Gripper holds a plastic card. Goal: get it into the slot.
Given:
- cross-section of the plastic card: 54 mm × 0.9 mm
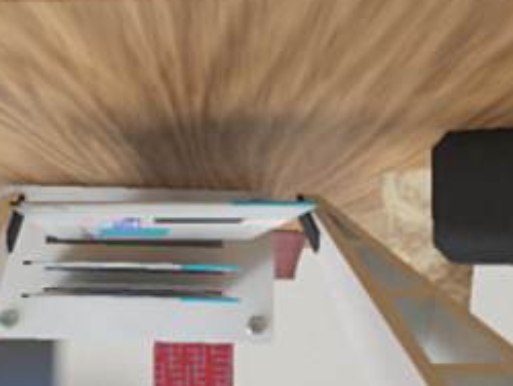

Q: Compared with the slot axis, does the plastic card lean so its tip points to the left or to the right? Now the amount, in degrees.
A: 0 degrees

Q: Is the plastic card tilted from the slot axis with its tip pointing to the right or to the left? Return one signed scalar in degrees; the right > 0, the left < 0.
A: 0

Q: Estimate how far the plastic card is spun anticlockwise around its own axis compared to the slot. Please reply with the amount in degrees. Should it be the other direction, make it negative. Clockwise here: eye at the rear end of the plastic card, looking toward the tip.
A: 1

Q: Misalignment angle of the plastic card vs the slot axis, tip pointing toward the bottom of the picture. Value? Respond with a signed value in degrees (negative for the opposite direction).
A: 1

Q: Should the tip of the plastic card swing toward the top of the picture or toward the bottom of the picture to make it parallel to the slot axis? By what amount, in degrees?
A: up, 1 degree
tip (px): (155, 238)
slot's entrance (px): (134, 241)
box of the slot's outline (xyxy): [45, 235, 223, 247]
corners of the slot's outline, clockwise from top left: (45, 235), (223, 239), (223, 247), (45, 243)
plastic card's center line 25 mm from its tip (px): (156, 231)
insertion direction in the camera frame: [0.00, 0.10, 1.00]
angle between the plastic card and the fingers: 29 degrees
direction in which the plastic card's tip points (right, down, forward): [0.00, 0.12, 0.99]

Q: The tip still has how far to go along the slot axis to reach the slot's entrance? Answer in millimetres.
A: Can't tell exactly when looking along the axis: roughly 12 to 37 mm. A look from the side would help.
